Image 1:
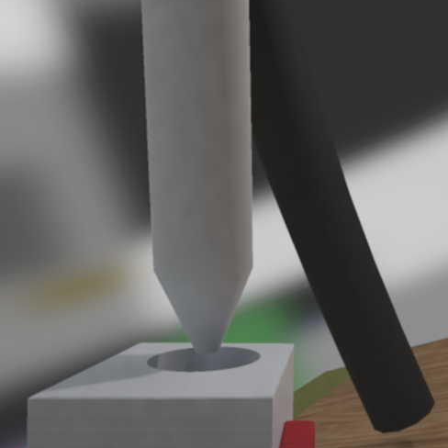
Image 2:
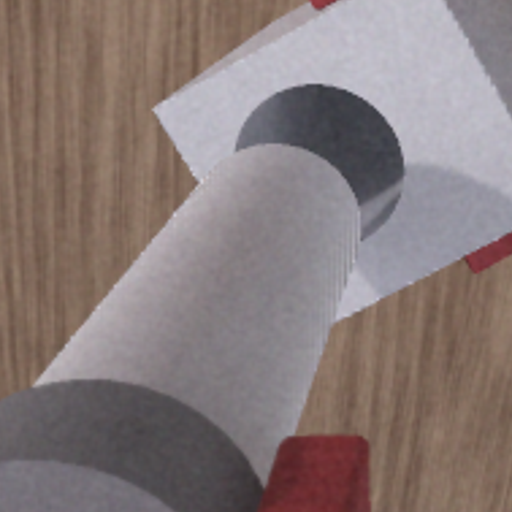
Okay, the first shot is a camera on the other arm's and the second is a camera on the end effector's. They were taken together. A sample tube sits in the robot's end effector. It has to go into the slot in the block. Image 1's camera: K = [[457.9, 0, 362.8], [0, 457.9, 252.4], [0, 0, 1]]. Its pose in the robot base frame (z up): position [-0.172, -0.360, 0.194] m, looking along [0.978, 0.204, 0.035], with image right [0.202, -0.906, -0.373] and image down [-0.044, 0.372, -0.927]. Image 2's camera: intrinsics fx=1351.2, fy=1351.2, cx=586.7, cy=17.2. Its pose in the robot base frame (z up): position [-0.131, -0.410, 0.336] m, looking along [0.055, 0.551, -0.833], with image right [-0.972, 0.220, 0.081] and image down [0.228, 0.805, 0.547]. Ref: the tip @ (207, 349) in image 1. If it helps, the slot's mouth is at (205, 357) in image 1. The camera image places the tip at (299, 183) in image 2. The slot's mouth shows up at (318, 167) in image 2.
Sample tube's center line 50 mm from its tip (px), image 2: (221, 322)

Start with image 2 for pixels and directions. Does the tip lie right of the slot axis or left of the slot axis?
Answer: Left

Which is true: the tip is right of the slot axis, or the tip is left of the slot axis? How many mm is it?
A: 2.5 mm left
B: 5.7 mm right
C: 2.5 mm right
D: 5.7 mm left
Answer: A
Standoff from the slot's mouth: 1.1 mm

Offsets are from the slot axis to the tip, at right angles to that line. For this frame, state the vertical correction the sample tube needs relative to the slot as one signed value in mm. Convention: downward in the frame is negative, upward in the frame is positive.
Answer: +1.9 mm

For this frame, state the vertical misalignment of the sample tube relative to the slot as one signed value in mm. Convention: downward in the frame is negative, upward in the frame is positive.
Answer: -1.9 mm
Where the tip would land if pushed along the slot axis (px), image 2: (301, 181)
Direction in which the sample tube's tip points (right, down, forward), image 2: [-0.05, -0.16, 0.99]

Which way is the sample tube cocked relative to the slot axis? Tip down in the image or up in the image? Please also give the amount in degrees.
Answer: Down, 2°

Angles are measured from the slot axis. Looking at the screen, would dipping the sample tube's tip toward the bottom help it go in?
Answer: No
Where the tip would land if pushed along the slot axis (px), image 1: (207, 354)

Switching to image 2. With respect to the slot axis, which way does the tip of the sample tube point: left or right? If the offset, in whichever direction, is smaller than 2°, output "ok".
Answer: Left

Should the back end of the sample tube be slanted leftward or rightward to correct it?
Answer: It should be slanted leftward.
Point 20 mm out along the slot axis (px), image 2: (278, 217)
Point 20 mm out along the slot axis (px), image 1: (207, 268)

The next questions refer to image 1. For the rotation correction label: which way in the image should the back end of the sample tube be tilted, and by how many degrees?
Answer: Right, 3°

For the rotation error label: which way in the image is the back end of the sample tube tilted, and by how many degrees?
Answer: Left, 3°
